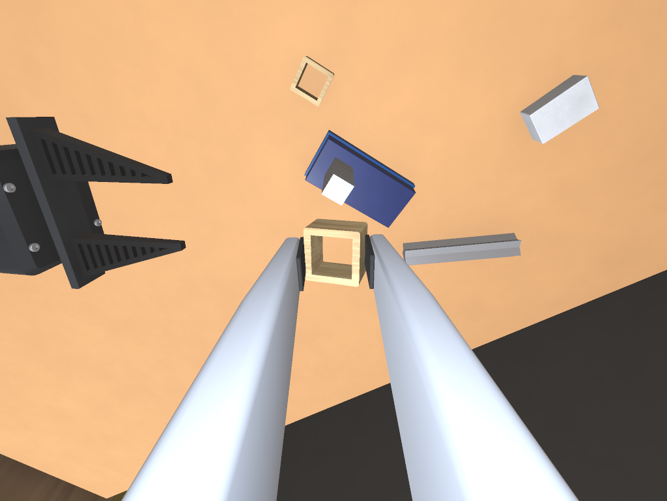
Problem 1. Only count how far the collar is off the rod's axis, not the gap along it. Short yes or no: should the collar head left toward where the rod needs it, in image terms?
Yes
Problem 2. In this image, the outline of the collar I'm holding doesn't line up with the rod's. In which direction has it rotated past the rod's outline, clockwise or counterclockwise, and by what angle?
Counterclockwise, 33°.
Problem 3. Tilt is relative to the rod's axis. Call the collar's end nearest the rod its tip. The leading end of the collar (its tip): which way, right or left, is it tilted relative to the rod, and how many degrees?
Right, 15°
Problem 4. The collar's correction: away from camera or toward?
Away from the camera.
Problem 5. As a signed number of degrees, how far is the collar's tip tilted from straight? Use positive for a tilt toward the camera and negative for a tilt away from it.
-10°
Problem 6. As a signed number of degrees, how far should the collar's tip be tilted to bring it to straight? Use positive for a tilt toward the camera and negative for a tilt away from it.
+10°
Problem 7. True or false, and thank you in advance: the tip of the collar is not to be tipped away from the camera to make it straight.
True
